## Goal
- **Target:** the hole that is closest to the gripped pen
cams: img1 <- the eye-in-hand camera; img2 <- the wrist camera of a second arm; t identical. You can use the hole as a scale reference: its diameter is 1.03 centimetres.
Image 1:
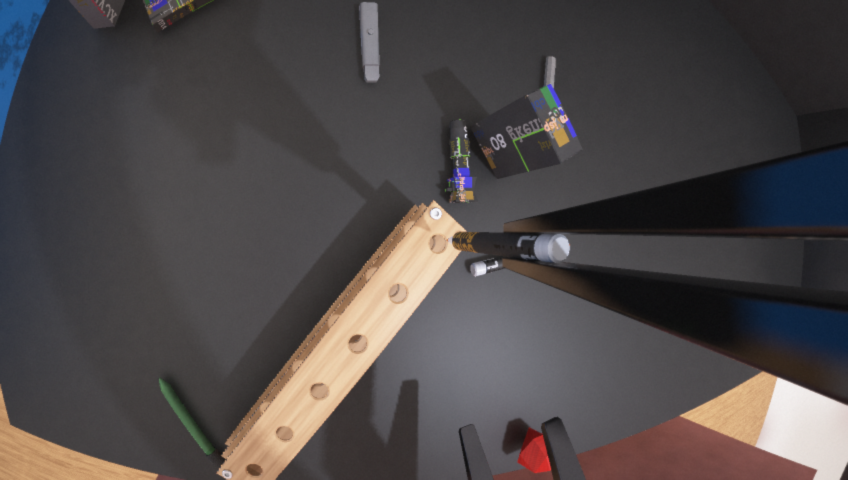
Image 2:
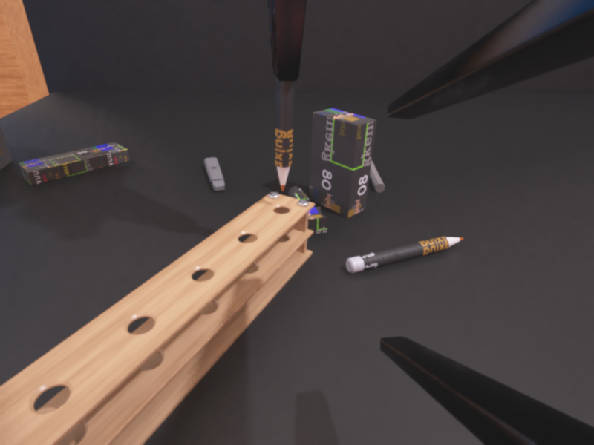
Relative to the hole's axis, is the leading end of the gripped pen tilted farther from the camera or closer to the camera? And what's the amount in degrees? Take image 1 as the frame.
1° closer

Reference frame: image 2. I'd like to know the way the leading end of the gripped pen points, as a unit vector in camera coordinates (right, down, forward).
[-0.04, 0.86, 0.50]

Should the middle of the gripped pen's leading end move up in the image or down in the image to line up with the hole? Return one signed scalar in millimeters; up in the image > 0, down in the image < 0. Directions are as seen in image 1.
-2

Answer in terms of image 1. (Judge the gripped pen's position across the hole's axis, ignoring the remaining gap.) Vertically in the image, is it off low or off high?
High

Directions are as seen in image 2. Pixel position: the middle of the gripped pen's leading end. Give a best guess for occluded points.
[282, 190]

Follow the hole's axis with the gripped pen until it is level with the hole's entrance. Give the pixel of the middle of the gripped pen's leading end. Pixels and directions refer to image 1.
[439, 239]

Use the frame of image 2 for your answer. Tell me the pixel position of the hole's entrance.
[281, 208]

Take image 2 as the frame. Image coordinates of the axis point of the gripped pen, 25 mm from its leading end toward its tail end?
[283, 150]

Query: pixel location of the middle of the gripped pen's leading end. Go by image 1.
[447, 240]

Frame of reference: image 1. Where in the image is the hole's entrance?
[438, 243]

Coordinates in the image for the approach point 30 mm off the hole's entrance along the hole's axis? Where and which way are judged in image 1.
[459, 245]

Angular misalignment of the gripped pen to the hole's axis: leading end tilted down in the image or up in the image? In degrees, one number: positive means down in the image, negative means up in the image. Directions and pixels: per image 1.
0

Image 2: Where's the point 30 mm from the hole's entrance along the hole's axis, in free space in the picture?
[281, 162]

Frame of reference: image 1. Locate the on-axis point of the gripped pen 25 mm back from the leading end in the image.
[467, 241]

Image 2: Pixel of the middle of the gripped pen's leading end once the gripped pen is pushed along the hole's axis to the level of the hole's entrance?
[282, 207]

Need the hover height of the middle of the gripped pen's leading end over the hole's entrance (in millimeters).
11

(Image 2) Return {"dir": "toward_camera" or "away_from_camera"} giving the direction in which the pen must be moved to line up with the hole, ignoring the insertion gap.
{"dir": "toward_camera"}

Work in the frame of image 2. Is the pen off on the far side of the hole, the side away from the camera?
Yes
